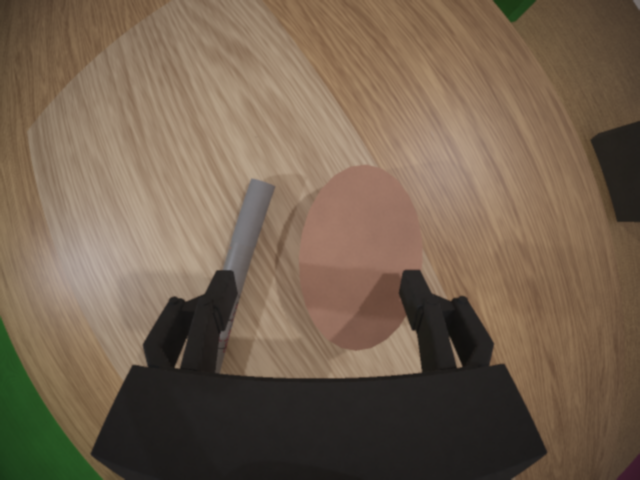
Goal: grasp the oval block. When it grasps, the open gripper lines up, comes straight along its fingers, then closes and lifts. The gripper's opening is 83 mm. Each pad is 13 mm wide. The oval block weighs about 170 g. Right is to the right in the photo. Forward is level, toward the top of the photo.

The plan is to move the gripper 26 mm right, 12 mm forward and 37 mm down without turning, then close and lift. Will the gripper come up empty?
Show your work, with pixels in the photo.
Open fingertips: [293, 252] and [423, 251]
Their height above the table: 9 mm
Way in: clear.
The fingers overlap it by 31 mm from their tips.
Width at the pads: 67 mm
Once gripped, the pads press on it head-on.
Weight: about 170 g
Center of mass: [358, 257]
The pads can hold that.
Answer: No

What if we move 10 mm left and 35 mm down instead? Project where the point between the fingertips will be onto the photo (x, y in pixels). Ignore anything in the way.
[301, 272]

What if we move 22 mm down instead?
[318, 276]
